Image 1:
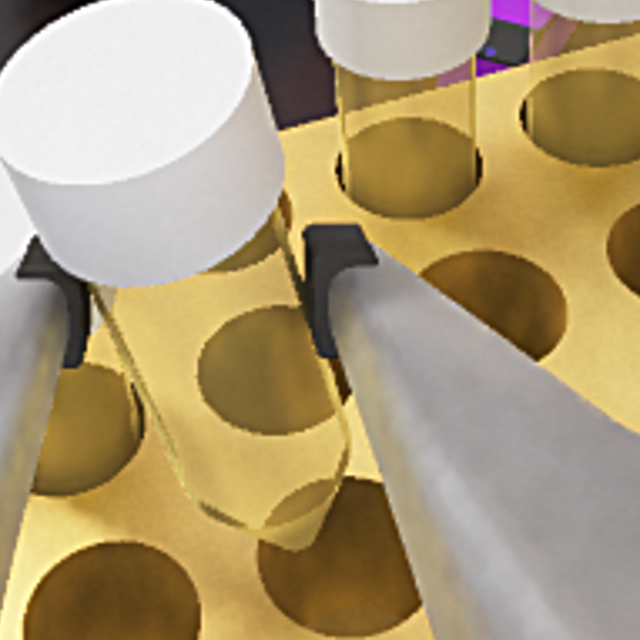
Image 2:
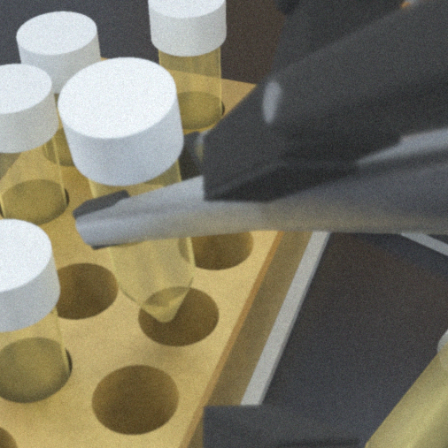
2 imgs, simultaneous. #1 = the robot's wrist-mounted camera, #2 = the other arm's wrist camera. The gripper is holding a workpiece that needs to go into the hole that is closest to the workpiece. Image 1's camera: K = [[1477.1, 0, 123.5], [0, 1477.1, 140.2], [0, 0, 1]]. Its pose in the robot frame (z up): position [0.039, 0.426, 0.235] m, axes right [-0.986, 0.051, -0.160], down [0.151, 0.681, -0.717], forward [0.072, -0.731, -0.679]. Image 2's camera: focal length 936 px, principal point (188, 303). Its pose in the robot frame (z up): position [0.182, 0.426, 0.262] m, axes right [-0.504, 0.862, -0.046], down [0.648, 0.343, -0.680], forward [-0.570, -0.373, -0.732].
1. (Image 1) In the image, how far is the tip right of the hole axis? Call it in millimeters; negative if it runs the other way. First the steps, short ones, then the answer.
Tip at (296, 531), hole at (347, 553)
Gap along the axis ≈ 6.2 mm
Pushed straight in, it lands at (300, 557)
Its miss has a component of 47.2 px left
Scale that way ≈ 7.79 px/mm
Offset = 47.2 / 7.79 = 6.1 mm
So: -6.1
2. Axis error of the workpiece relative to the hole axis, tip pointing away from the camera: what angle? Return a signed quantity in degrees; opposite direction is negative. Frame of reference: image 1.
0
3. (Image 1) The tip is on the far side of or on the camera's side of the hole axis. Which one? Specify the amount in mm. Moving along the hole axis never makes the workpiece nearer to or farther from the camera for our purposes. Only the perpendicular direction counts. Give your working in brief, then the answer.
Image 1: tip at (296, 531), hole at (347, 553)
Image 2: tip at (165, 314), hole at (178, 315)
Let g be the gap along the axis, d the offset away from image 1's camera, and s the offset to the right in image 1
s ≈ -6.1 mm
In image 1 it looks 3.1 mm out along the axis: 0.51 g + 0.86 d + 0.03 s = 3.1
In image 2 it looks -3.7 mm across the axis (right is positive): -0.81 d + 0.59 s = -3.7
Solving: g = 6.2 mm, d = 0.1 mm
So: Far side, 0.1 mm
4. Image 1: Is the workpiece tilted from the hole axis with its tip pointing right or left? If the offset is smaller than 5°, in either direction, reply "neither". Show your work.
Tip at (296, 531)
50 mm back along its center line: (197, 283)
If it were straight, that would be at (257, 272)
The difference has a component of 61.1 px left
At about 9.66 px/mm, that's 61.1 / 9.66 = 6.3 mm
Its back end leans asin(6.3 / 50) = 7° that way, so its tip points right
So: Right
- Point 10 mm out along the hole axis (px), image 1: (342, 511)
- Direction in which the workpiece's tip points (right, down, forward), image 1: [0.28, 0.69, 0.66]
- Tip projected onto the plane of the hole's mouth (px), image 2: (166, 329)
